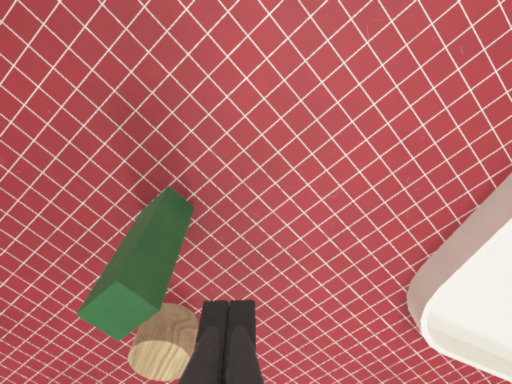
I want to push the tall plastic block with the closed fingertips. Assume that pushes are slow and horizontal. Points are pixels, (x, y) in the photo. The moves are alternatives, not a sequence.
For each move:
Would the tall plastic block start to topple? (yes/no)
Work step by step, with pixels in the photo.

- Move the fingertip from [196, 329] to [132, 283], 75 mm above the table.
Center of mass: [148, 249]
The push is 75 mm up, and the edge of the base is 12 mm past the center of mass.
Tipping takes table friction over about 0.2, and most tables have more.
Answer: yes

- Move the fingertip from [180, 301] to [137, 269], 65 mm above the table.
Center of mass: [148, 249]
The push is 65 mm up, and the edge of the base is 12 mm past the center of mass.
Tipping takes table friction over about 0.2, and most tables have more.
Answer: yes
